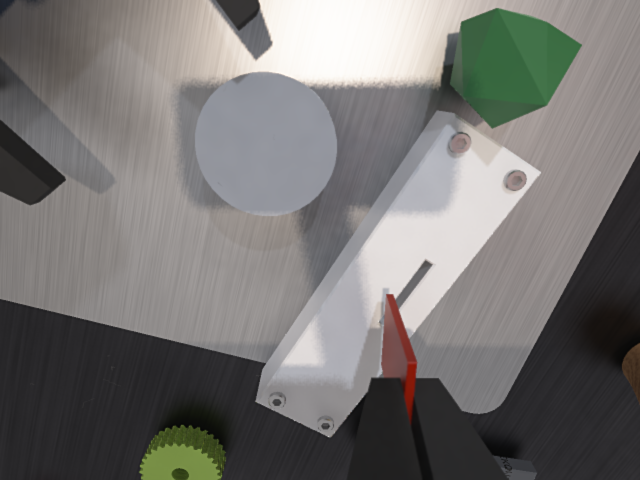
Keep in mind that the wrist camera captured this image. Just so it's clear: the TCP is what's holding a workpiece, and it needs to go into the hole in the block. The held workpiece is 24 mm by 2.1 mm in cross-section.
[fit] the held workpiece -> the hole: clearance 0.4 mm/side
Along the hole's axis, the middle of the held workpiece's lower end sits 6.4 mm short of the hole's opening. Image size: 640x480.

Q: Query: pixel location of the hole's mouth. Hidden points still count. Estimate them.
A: (405, 295)
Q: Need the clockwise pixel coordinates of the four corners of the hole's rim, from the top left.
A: (425, 260), (433, 265), (386, 327), (378, 323)
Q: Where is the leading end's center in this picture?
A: (386, 330)
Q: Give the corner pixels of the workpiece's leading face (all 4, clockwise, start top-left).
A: (385, 293), (393, 293), (387, 364), (380, 364)
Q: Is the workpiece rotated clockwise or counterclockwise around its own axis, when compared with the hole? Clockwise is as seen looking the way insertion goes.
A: counterclockwise
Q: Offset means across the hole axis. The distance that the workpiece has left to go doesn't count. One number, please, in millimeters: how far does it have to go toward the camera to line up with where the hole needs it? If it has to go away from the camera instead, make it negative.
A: +5.7 mm
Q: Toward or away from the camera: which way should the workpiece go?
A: Toward the camera
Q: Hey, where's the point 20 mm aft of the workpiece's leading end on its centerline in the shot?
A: (398, 373)
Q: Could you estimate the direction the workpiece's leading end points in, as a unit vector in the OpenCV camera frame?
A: [0.00, -0.34, 0.94]
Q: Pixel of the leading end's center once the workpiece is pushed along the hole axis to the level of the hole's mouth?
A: (383, 319)
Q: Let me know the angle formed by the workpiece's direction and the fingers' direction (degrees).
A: 10
